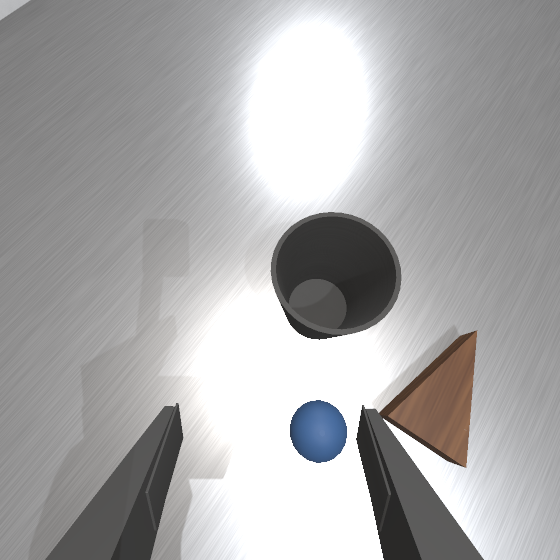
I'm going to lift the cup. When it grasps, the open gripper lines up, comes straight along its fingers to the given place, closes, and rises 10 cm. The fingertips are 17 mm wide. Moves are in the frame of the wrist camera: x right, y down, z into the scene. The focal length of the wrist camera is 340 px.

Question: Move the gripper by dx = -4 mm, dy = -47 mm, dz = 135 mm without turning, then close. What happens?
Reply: A finger hits the cup on the way in.

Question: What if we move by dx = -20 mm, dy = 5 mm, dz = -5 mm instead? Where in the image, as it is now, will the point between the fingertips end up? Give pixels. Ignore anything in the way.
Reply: (211, 443)

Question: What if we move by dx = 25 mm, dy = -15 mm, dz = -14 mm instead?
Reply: (349, 391)

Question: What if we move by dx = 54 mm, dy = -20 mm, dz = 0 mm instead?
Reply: (422, 366)

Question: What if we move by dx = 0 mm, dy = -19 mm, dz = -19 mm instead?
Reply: (268, 383)

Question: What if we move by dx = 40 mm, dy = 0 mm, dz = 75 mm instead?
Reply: (343, 367)

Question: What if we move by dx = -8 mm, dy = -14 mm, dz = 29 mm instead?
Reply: (253, 362)

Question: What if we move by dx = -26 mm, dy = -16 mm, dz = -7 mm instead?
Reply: (190, 382)

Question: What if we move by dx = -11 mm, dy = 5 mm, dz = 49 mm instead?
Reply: (251, 391)
